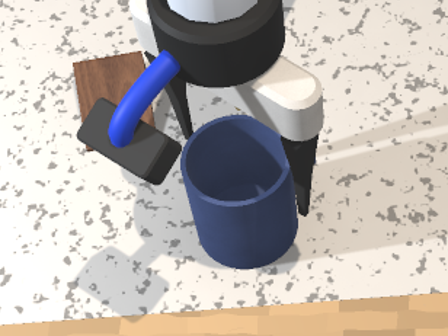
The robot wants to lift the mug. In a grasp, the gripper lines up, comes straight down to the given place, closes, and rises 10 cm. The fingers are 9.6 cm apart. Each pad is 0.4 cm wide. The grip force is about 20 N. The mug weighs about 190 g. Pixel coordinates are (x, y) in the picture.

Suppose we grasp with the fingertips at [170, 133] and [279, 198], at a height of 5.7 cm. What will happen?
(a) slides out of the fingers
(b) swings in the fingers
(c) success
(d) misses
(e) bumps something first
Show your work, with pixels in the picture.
Way in: a finger hits the mug at [280, 179].
Answer: e
